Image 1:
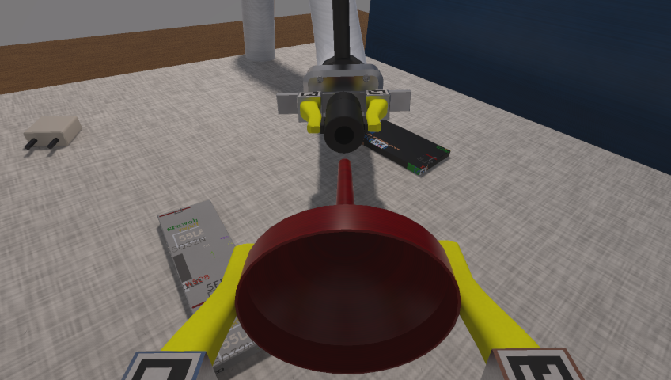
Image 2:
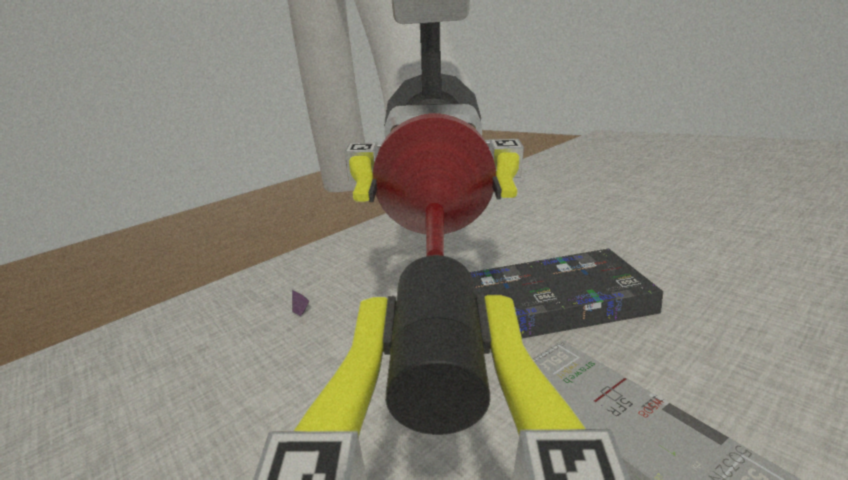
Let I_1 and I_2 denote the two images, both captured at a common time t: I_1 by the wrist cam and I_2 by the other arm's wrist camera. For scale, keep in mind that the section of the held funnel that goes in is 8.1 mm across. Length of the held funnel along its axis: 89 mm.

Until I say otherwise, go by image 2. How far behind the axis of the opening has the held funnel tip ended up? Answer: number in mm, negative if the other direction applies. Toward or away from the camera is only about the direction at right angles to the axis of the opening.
4.4
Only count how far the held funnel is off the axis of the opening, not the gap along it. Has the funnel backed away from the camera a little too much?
Yes
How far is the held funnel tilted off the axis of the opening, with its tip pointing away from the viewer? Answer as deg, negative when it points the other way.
-0.4
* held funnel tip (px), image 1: [344, 164]
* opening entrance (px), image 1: [344, 135]
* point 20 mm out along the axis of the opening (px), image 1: [344, 151]
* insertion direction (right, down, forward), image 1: [0.01, -0.55, 0.84]
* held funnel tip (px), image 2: [435, 256]
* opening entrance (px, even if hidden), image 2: [435, 286]
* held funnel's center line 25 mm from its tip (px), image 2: [434, 226]
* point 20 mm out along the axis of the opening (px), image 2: [435, 253]
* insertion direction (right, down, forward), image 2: [-0.01, 0.48, -0.88]
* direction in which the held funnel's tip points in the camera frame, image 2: [-0.02, 0.47, -0.88]
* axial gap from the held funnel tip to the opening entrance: 25.3 mm
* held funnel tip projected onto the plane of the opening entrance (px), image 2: [435, 298]
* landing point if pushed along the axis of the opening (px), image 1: [344, 142]
